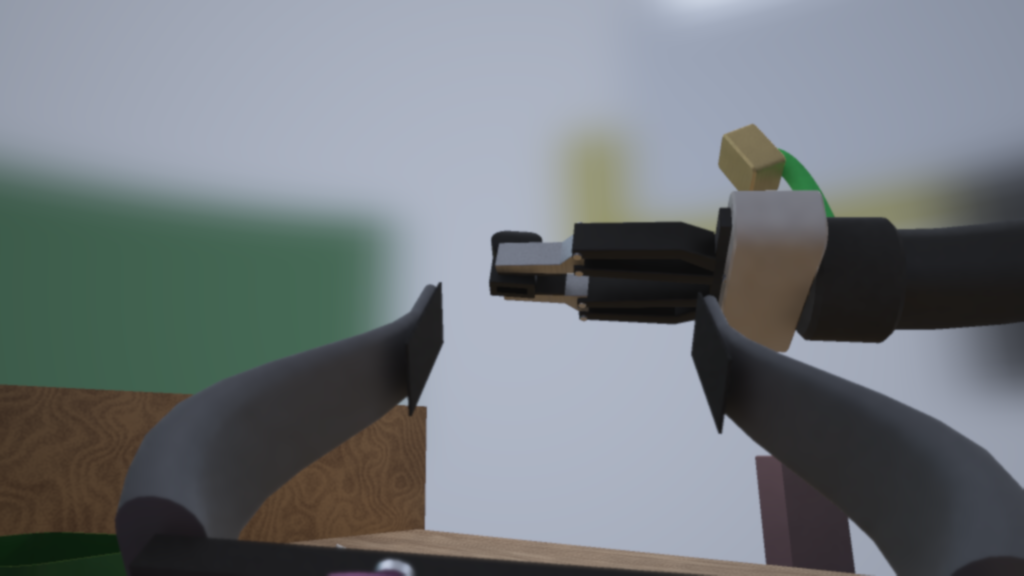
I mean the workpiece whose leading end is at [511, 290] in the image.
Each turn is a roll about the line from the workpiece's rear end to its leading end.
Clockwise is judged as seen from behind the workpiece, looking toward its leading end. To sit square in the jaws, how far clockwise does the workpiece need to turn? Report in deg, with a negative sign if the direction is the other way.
6

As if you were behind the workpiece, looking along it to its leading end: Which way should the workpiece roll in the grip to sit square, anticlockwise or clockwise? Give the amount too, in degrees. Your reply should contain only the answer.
clockwise, 6 degrees
